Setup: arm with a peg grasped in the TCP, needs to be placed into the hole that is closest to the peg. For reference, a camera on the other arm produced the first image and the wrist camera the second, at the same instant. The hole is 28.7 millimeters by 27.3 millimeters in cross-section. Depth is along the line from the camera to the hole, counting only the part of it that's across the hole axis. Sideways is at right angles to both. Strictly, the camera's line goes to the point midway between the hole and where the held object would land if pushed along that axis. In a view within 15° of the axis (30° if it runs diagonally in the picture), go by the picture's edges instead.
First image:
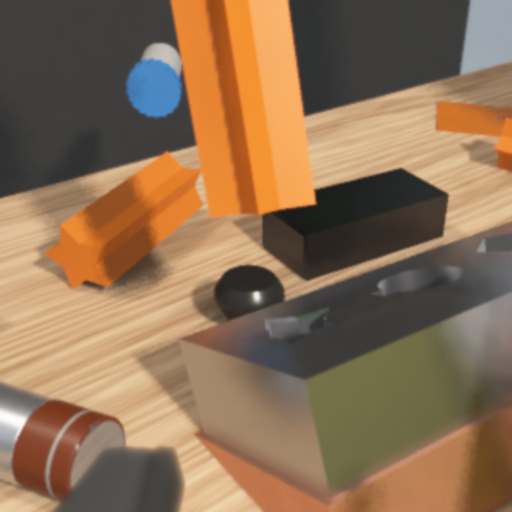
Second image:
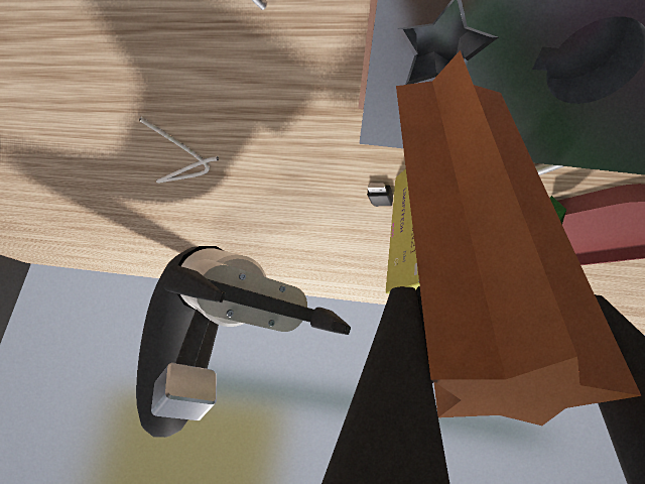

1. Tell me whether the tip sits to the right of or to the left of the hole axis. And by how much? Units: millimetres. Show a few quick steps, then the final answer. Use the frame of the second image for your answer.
Tip at (443, 104), hole at (443, 49)
Gap along the axis ≈ 34.1 mm
Pushed straight in, it lands at (436, 51)
Its miss has a component of 6.9 px to the left
Scale that way ≈ 3.23 px/mm
Offset = 6.9 / 3.23 = 2.1 mm
=> left, 2.1 mm
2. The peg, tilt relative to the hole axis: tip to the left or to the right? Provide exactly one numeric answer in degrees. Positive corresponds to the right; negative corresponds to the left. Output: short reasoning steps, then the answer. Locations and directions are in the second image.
Tip at (443, 104)
50 mm back along its center line: (479, 242)
If it were straight, that would be at (461, 241)
The difference has a component of 18.2 px to the right
At about 5.54 px/mm, that's 18.2 / 5.54 = 3.3 mm
Its rear end leans asin(3.3 / 50) = 4° that way, so its tip points to the left
=> -4
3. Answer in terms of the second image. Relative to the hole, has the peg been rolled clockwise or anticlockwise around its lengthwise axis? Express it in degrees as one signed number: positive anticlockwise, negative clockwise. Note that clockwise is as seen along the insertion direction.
0
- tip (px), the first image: (264, 208)
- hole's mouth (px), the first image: (295, 325)
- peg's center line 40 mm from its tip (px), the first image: (239, 49)
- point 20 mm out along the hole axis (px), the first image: (280, 258)
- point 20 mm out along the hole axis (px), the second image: (447, 78)
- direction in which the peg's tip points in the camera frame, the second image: [0.06, -0.76, 0.64]
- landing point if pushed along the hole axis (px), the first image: (290, 328)
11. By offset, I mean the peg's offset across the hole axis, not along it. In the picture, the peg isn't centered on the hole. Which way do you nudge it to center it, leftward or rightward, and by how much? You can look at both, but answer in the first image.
Rightward, 1.4 mm
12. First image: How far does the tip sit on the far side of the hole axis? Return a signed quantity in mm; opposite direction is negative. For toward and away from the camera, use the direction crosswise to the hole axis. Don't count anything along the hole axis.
-1.6
